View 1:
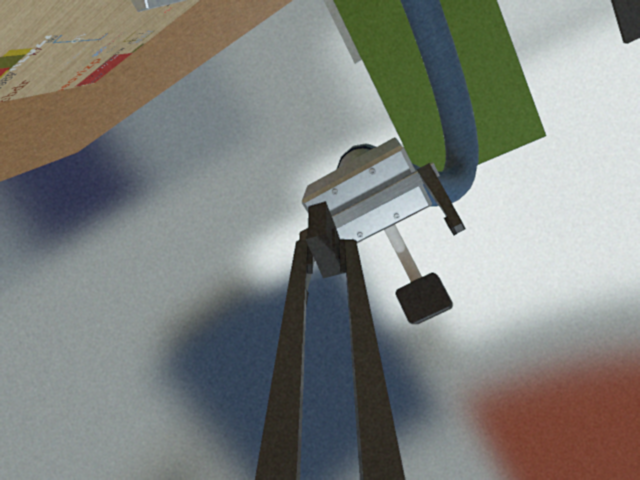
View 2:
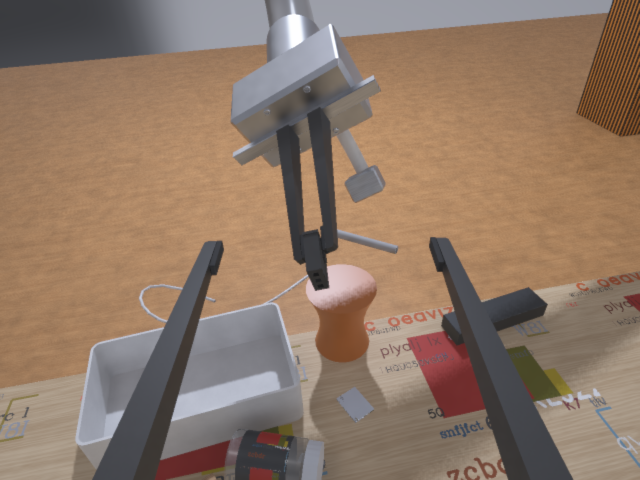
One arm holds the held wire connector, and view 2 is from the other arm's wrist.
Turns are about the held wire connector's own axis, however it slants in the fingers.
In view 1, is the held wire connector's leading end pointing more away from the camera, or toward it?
away
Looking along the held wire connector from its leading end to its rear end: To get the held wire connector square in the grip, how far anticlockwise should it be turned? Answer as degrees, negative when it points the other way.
17
